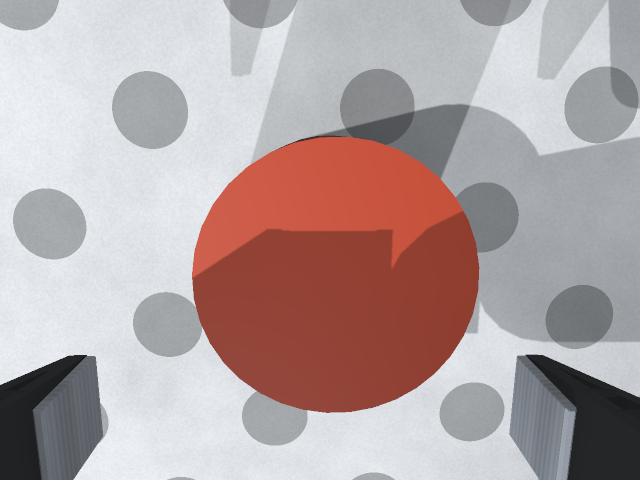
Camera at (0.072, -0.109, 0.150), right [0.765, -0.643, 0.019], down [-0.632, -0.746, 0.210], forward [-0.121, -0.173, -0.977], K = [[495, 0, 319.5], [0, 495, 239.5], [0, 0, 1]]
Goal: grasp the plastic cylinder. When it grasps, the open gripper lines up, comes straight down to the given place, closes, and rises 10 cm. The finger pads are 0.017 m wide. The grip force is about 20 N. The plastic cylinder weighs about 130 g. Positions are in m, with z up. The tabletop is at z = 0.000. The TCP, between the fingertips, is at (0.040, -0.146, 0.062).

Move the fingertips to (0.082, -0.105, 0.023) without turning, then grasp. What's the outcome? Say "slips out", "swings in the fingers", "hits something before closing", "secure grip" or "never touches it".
slips out

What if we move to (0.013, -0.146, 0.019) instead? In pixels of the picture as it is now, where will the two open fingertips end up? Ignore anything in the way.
(97, 372) and (376, 372)

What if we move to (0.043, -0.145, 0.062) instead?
(106, 381) and (520, 380)

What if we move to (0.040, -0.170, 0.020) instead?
(223, 377) and (501, 377)

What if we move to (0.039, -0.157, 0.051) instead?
(156, 403) and (517, 402)
